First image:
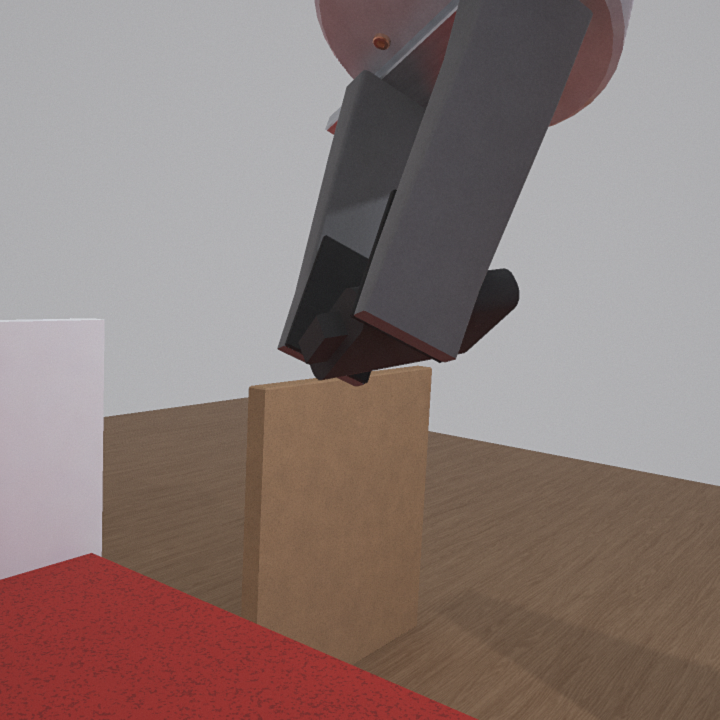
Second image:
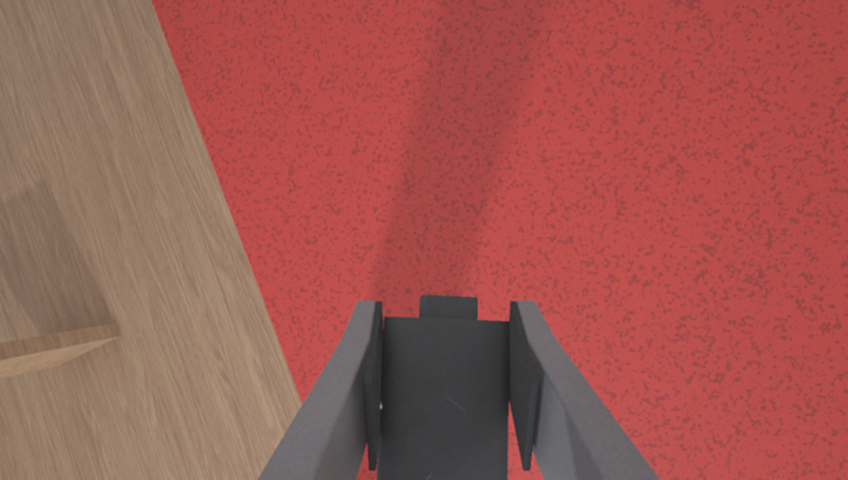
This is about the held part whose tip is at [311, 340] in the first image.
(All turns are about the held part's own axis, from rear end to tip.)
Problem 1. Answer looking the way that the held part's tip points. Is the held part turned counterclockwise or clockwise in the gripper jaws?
clockwise

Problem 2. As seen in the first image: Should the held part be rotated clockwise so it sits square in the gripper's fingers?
yes

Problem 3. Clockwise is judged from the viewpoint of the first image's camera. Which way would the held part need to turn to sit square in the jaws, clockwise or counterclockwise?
clockwise
